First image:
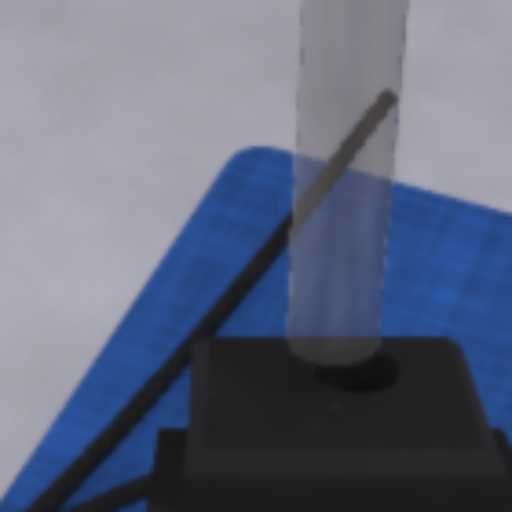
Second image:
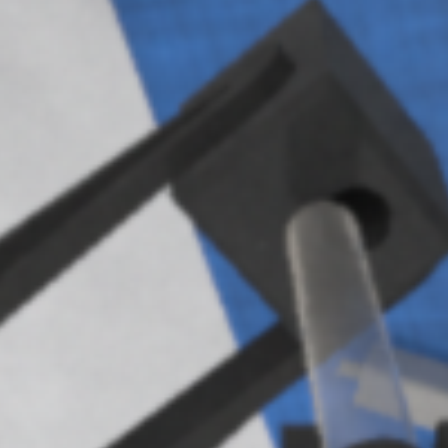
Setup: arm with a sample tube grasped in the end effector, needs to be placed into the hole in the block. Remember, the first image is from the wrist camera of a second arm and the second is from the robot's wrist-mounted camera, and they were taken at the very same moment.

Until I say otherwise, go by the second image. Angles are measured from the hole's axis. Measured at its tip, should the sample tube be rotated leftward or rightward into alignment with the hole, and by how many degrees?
Rightward, 2°
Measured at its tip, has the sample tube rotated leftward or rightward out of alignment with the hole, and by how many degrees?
Leftward, 2°
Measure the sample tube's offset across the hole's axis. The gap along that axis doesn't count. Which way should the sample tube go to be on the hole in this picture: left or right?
right
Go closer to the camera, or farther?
Farther.
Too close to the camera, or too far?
Too close.
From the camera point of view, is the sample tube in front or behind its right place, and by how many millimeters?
In front, 1.0 mm
